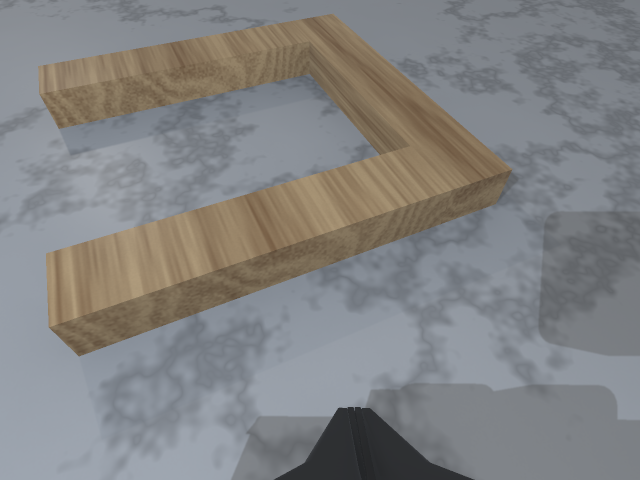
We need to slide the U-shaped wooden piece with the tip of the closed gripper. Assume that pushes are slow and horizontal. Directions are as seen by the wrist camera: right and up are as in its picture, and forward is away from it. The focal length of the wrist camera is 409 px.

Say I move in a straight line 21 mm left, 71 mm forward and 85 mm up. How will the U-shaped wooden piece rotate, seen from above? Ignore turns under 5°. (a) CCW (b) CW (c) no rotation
c

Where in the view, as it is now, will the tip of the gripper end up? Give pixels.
(290, 157)

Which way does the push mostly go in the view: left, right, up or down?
up

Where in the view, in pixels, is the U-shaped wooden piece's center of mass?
(280, 121)
